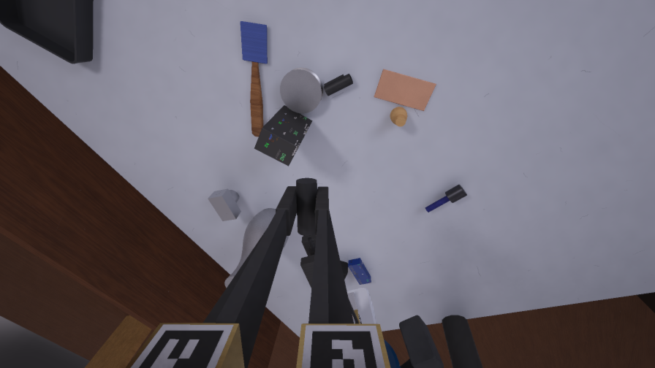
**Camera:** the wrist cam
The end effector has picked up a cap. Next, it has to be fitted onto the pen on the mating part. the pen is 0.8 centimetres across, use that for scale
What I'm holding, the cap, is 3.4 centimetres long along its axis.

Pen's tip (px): (309, 238)
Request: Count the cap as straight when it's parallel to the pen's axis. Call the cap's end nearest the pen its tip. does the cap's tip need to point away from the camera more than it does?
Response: yes
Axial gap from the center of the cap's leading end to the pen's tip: 4.5 mm
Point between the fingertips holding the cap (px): (307, 197)
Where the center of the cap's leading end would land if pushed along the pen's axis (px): (309, 236)
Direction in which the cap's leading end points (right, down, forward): [-0.01, 0.96, 0.29]
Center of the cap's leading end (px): (307, 231)
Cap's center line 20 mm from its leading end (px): (306, 201)
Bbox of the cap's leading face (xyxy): [297, 226, 317, 236]
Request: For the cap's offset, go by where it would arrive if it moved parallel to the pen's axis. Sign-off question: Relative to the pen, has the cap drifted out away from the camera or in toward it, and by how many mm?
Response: Out away from the camera, 1.8 mm
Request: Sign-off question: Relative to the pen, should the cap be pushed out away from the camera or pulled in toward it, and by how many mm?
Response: In toward the camera, 1.8 mm
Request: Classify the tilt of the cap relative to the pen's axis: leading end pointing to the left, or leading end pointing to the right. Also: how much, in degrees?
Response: Left, 20 deg
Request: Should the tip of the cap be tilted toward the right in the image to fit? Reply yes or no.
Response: yes
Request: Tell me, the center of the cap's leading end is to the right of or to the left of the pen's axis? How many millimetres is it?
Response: Right, 0.7 mm
